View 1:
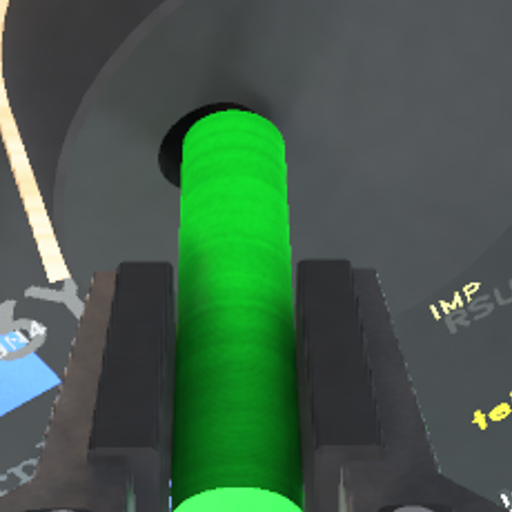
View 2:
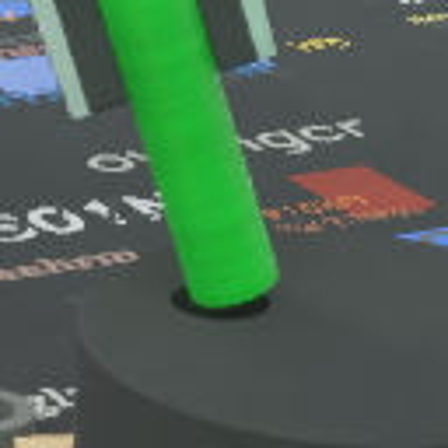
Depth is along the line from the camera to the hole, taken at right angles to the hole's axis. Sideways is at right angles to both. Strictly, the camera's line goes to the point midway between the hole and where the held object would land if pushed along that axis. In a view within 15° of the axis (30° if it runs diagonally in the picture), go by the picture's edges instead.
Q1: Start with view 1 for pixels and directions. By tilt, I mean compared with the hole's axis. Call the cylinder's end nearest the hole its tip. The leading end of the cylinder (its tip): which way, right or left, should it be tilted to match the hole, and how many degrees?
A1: Left, 18°
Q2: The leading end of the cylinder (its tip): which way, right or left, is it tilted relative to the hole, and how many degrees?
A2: Right, 18°
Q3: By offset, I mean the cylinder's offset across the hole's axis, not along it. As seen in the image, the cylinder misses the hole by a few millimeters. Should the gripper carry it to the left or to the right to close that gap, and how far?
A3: To the left, 3 mm
